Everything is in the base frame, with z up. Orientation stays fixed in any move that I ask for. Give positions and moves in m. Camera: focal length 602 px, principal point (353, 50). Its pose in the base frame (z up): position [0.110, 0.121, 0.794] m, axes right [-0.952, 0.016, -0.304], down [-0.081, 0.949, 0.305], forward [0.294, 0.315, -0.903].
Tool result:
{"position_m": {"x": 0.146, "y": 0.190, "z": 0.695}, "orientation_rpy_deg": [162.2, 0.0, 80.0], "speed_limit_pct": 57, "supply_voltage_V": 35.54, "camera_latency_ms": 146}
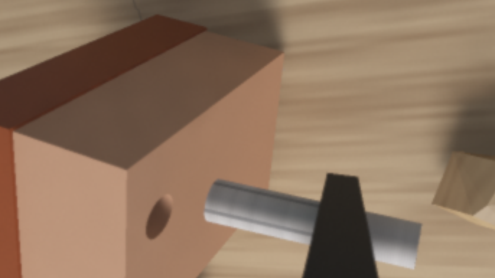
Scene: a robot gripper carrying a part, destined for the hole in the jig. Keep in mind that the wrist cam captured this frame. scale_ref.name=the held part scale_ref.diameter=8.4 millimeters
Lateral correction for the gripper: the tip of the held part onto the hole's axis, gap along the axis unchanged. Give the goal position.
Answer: {"x": 0.147, "y": 0.194, "z": 0.700}
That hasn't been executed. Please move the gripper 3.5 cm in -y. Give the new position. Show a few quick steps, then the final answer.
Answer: Now at {"x": 0.146, "y": 0.190, "z": 0.695}
Move by {"x": 0.000, "y": -0.035, "z": 0.000}
x: 0.146 + 0.000 = 0.146
y: 0.190 - 0.035 = 0.155
z: 0.695 + 0.000 = 0.695
=> {"x": 0.146, "y": 0.155, "z": 0.695}
